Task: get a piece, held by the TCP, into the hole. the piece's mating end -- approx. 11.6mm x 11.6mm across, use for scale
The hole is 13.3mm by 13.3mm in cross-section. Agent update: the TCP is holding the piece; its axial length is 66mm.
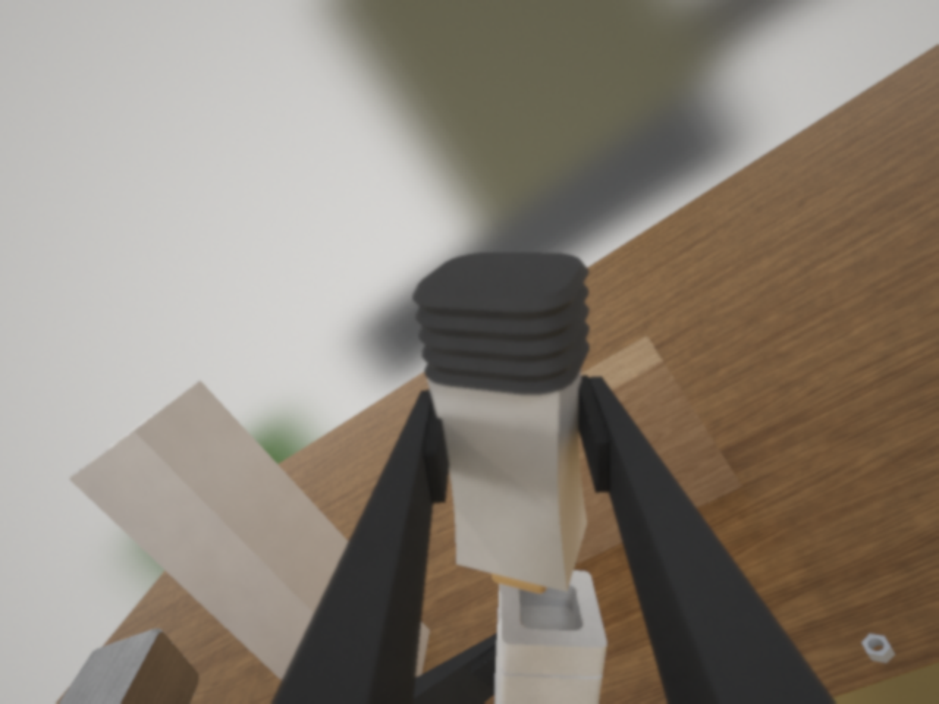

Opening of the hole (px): (549, 604)
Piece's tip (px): (525, 567)
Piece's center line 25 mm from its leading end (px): (517, 474)
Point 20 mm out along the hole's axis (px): (555, 531)
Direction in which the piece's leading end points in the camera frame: [0.11, 0.89, 0.44]
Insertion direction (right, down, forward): [-0.02, 0.94, 0.35]
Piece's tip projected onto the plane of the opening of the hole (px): (522, 612)
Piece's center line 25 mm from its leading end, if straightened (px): (532, 466)
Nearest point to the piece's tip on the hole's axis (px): (553, 560)
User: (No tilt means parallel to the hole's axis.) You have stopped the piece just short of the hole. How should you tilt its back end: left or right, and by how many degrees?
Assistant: Right, 6°
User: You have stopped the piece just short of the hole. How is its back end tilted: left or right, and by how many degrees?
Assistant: Left, 6°
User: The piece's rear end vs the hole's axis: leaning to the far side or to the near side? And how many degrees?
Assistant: 7° to the near side
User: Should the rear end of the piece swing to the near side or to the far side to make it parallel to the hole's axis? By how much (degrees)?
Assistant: 7° to the far side
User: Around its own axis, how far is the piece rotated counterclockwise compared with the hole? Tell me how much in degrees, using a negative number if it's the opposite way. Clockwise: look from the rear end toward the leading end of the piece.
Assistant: -21
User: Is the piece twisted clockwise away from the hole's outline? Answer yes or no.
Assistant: Yes
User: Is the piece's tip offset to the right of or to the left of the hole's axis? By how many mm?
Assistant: 6 mm left
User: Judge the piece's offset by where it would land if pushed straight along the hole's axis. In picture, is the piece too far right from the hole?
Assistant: No
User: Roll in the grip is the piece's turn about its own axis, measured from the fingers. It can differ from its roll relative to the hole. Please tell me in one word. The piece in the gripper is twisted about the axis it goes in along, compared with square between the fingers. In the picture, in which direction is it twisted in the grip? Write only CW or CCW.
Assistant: CW
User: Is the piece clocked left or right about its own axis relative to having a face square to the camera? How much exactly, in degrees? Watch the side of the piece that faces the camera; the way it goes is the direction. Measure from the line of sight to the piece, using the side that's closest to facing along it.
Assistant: 21° left
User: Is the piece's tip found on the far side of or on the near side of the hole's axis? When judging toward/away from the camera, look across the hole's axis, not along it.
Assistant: Near side
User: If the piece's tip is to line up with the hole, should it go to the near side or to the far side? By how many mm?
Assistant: 3 mm to the far side
